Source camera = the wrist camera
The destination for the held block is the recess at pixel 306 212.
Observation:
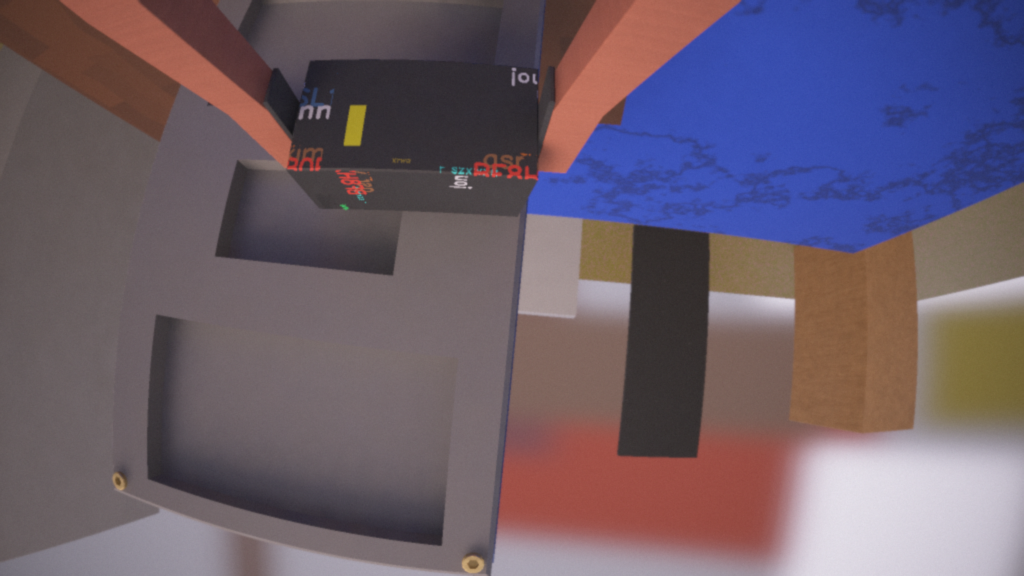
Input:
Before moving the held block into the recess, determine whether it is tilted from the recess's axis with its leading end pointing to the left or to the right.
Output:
Left
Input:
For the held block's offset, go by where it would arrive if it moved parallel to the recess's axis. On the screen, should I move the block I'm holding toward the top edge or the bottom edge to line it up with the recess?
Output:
bottom
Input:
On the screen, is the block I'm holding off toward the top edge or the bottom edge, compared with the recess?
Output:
top
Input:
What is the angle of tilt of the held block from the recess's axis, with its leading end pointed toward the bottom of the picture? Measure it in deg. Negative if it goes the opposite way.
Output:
-1
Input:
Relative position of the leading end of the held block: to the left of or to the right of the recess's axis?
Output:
Right
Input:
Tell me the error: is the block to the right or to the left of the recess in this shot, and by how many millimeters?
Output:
To the right, 33.5 millimeters
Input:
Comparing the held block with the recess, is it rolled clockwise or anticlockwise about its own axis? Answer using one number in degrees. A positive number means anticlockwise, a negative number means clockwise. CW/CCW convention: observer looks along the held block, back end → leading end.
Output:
4
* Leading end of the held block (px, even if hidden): (421, 162)
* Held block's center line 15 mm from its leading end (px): (418, 139)
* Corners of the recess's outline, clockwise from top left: (237, 159), (409, 168), (393, 275), (214, 256)
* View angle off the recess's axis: 27°
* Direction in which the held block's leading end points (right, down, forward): [-0.14, 0.13, 0.98]
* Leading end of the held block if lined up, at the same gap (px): (301, 207)
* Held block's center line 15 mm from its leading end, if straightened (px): (415, 138)
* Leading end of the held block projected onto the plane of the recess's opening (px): (422, 168)
